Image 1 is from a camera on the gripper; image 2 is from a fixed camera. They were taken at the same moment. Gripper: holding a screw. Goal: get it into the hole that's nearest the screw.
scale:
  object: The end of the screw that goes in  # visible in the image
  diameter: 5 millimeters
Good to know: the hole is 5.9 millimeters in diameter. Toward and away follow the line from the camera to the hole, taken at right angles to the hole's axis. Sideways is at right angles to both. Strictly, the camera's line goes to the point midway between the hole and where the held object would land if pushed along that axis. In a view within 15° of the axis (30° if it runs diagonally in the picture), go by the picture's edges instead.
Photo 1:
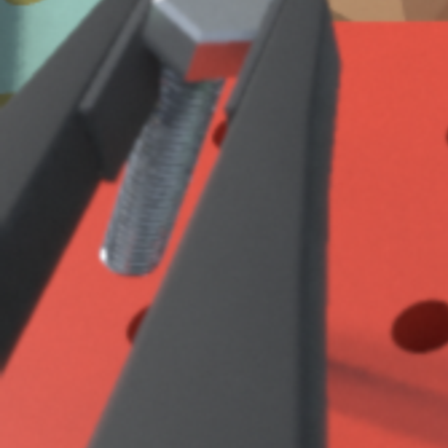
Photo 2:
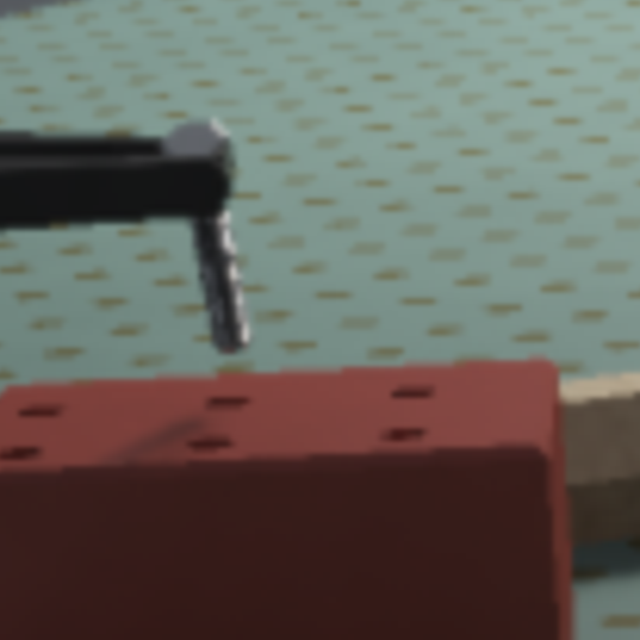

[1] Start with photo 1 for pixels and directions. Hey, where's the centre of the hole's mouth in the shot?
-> (162, 324)
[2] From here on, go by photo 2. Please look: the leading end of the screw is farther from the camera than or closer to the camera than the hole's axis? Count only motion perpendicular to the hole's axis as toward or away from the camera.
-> farther
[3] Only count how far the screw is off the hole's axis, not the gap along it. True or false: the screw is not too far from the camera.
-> False
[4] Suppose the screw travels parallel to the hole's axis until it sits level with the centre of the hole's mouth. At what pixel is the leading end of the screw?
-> (237, 399)
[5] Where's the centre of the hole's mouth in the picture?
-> (227, 402)
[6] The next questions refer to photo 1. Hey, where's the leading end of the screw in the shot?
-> (131, 254)
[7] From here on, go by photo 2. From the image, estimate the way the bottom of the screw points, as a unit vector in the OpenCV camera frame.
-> [0.06, 0.72, 0.69]
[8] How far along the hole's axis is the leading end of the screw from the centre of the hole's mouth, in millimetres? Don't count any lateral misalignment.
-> 7 mm
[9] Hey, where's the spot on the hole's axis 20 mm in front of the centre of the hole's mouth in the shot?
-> (214, 245)
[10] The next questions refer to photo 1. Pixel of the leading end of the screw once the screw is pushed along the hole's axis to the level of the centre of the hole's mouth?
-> (153, 314)
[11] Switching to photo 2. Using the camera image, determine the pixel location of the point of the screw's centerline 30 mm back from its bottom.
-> (195, 148)
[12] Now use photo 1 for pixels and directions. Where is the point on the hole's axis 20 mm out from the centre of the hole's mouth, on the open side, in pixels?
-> (102, 152)
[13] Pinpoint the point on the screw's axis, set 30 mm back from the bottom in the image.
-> (214, 9)
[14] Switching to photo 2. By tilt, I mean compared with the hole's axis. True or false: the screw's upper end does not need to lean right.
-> false
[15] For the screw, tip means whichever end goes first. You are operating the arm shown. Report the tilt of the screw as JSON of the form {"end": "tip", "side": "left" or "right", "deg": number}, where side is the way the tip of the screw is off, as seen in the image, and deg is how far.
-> {"end": "tip", "side": "right", "deg": 5}
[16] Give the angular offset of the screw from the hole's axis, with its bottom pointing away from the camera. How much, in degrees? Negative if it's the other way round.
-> 25
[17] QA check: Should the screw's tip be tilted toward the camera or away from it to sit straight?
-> The tip should be tilted 25° toward the camera.
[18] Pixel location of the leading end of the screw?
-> (232, 342)
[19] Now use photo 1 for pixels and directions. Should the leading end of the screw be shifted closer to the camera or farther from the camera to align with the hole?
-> closer
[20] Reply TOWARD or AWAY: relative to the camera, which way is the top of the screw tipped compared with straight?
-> TOWARD
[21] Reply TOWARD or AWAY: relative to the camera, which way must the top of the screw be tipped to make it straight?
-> AWAY
